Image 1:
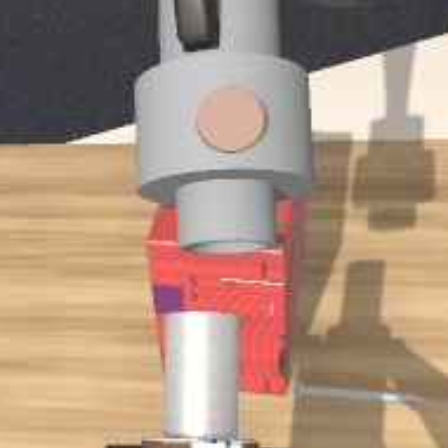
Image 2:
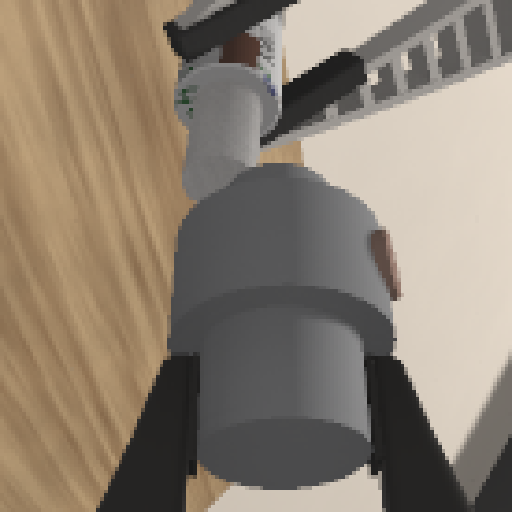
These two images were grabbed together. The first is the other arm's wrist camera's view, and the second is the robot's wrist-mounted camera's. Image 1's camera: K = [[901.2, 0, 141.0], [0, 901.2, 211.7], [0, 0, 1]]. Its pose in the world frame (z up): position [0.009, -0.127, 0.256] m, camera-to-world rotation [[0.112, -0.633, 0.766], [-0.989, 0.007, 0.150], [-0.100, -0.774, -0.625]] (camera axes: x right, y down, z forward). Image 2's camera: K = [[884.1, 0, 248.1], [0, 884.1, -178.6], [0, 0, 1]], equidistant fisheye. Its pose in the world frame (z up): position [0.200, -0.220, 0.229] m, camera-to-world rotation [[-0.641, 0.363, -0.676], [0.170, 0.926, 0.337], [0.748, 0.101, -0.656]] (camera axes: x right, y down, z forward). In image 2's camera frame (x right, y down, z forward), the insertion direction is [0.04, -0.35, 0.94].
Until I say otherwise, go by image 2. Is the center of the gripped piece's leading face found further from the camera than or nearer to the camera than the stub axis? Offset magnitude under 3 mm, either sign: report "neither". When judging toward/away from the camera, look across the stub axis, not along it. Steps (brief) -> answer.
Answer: Image 2: leading end at (277, 198), stub at (219, 183)
Image 1: leading end at (227, 247), stub at (201, 316)
Let g be the gap along the axis, d the offset away from image 2's camera, and s the offset to the right in image 2
s ≈ 10.1 mm
In image 2 it looks 1.7 mm out along the axis: 0.7 g + 0.72 d - 0.03 s = 1.7
In image 1 it looks 12.0 mm out along the axis: 0.99 g - 0.03 d + 0.1 s = 12.0
Solving: g = 10.9 mm, d = -7.8 mm
Answer: nearer

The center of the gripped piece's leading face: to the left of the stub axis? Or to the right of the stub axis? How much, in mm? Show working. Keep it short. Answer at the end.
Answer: Leading end at (277, 198), stub at (219, 183)
Gap along the axis ≈ 10.8 mm
Pushed straight on, it lands at (279, 155)
Its miss has a component of 57.9 px to the right
Scale that way ≈ 5.74 px/mm
Offset = 57.9 / 5.74 = 10.1 mm
Answer: 10.1 mm right

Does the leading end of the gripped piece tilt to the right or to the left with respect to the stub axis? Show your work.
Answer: Leading end at (277, 198)
30 mm back along its center line: (281, 349)
If it were straight, that would be at (273, 345)
The difference has a component of 8.7 px to the right
At about 7.28 px/mm, that's 8.7 / 7.28 = 1.2 mm
Its back end leans asin(1.2 / 30) = 2° that way, so its leading end points to the left
Answer: left

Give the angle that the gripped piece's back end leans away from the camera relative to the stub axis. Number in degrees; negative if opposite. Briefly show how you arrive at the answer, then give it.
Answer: If it were straight, the gripped piece would be seen about 45° from end-on
It's seen about 47° from end-on
Its back end leans 47 - 45 = 2° further from the camera, so its leading end points nearer to the camera
Answer: +2

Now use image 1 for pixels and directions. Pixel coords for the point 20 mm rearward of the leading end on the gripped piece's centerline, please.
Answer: (223, 138)

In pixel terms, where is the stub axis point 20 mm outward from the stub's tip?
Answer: (203, 211)

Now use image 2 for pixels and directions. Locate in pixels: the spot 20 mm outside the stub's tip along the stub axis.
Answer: (210, 266)

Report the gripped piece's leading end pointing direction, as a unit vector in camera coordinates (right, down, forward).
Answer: [0.01, -0.38, 0.92]

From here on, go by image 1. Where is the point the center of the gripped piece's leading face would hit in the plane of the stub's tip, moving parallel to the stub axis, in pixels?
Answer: (226, 309)
